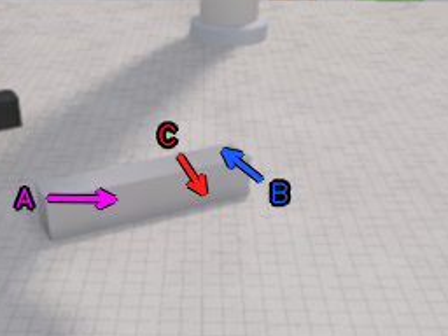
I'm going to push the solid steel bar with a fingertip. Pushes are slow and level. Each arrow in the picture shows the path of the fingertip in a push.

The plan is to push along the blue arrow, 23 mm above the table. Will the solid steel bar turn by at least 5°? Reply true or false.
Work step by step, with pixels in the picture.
The push goes from [259, 178] to [224, 151].
In the picture, it goes mostly left.
The center of mass is at [147, 189]. Projected to the push's height, it's at [147, 175].
The push's line passes above the center of mass.
Pushing left, above the center of mass, turns it counterclockwise.
Answer: true
